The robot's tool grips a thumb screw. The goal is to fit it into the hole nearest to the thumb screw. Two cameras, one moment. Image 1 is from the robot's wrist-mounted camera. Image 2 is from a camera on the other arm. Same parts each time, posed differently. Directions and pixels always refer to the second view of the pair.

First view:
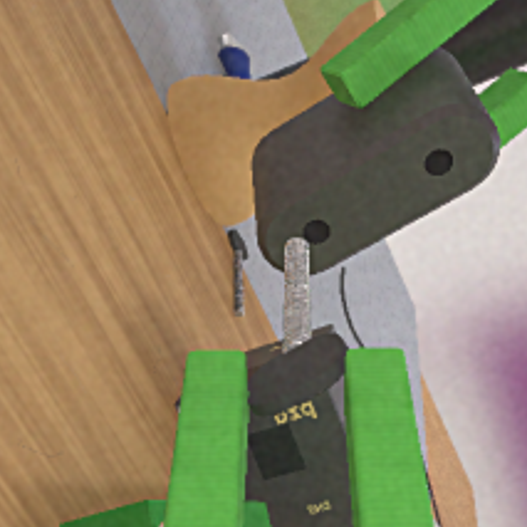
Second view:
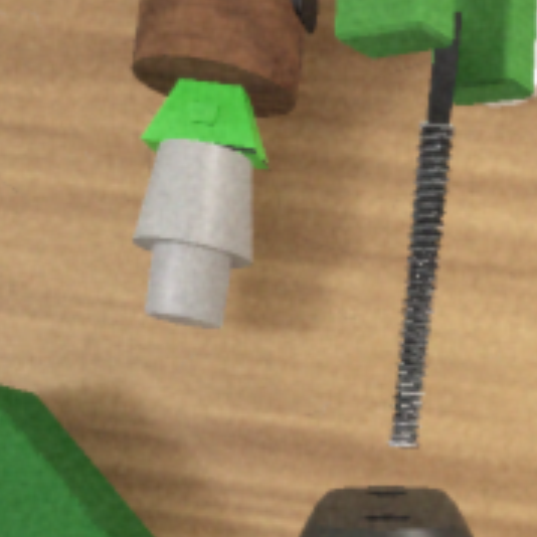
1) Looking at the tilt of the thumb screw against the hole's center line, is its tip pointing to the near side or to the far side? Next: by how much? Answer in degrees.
1° to the near side
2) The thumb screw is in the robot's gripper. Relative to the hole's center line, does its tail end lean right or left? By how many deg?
6° right
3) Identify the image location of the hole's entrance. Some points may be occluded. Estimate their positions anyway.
x=387, y=493
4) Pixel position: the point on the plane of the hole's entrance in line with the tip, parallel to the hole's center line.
x=403, y=490

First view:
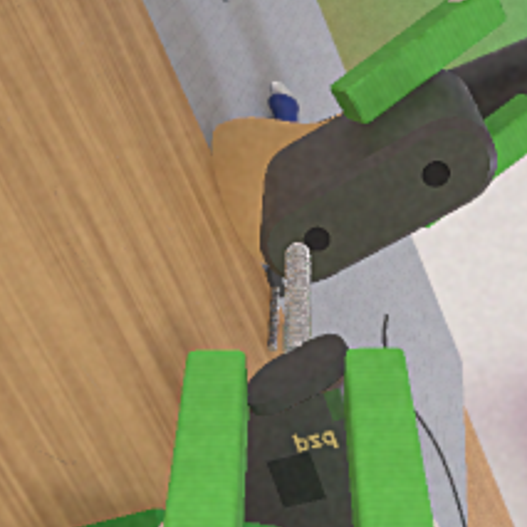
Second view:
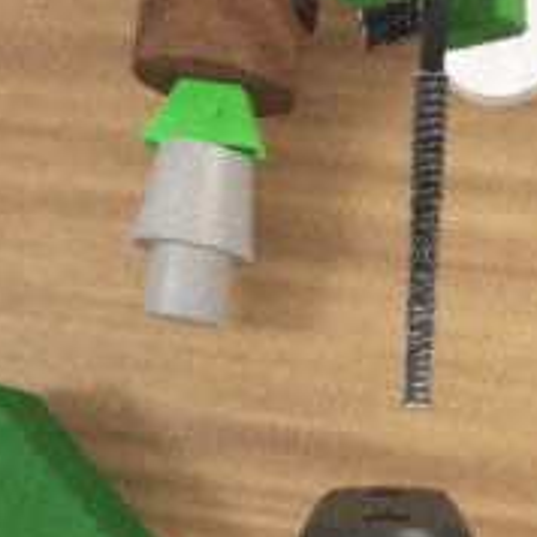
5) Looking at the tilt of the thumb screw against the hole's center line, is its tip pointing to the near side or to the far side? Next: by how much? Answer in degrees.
1° to the far side
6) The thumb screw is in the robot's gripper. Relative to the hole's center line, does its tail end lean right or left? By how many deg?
2° right
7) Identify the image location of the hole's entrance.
x=387, y=493
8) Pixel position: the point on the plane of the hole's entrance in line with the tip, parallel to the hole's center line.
x=416, y=492

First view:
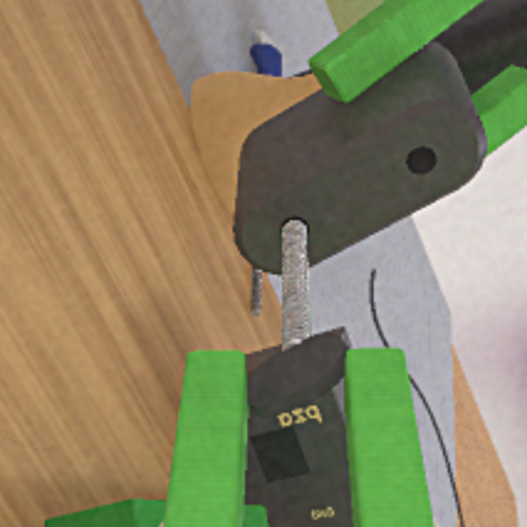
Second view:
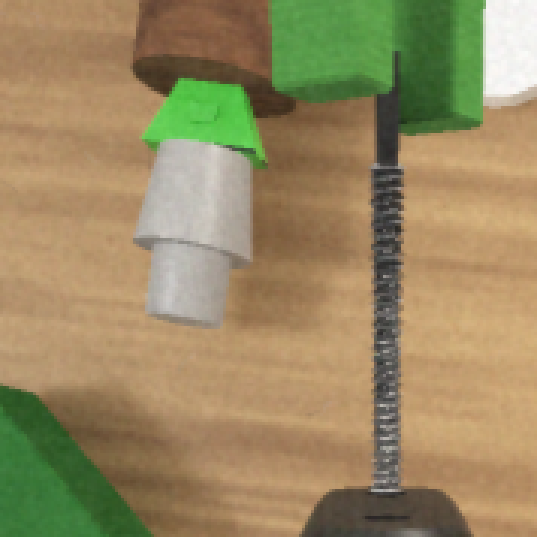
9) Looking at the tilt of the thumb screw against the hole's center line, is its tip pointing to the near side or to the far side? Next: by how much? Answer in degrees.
0°
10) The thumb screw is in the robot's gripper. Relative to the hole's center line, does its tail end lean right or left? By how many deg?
0°
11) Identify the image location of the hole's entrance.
x=387, y=493
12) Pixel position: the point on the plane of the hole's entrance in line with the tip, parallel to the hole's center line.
x=387, y=493

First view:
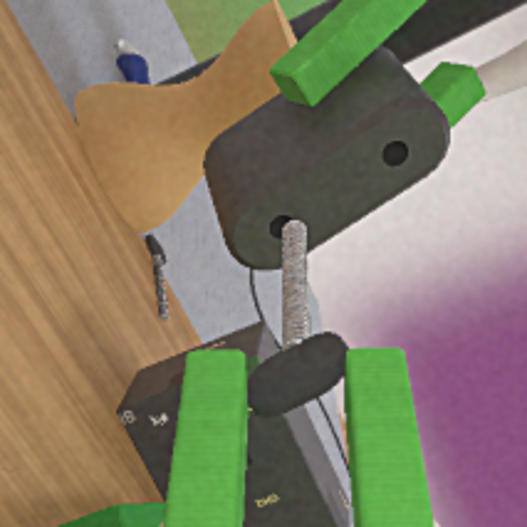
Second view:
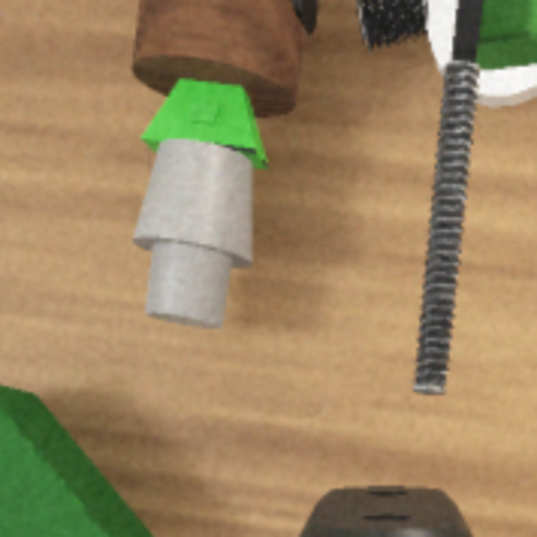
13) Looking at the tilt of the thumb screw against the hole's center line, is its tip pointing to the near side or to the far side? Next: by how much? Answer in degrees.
10° to the near side
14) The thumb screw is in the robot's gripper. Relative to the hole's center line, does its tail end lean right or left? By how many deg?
6° right
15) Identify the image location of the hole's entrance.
x=387, y=493
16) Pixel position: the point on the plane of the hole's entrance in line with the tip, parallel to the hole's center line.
x=428, y=496

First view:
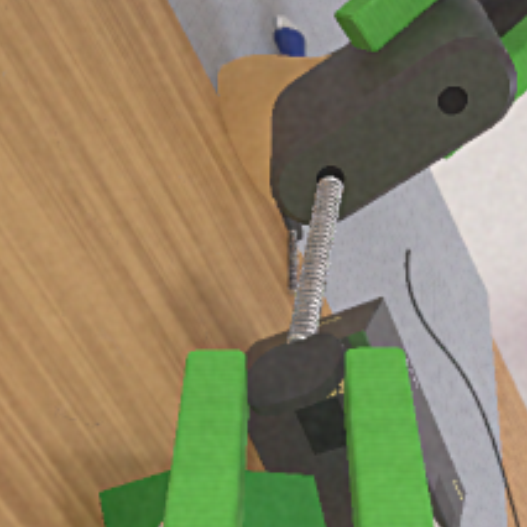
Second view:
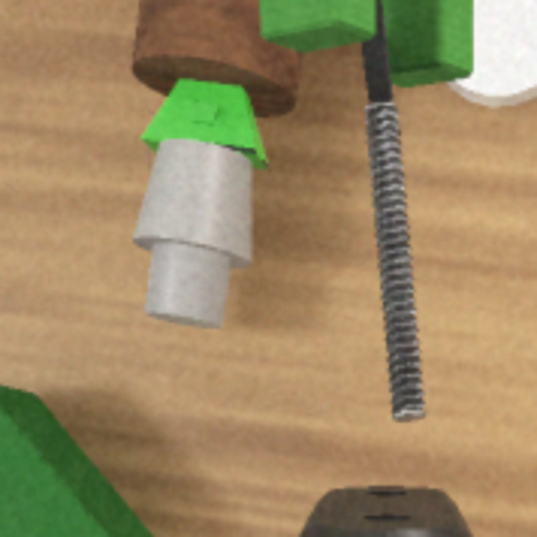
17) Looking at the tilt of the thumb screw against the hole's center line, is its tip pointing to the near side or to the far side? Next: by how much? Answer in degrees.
14° to the near side
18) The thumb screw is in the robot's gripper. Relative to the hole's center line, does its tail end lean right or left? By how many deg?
5° left
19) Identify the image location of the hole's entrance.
x=387, y=493
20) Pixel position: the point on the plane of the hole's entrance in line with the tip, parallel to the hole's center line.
x=408, y=494
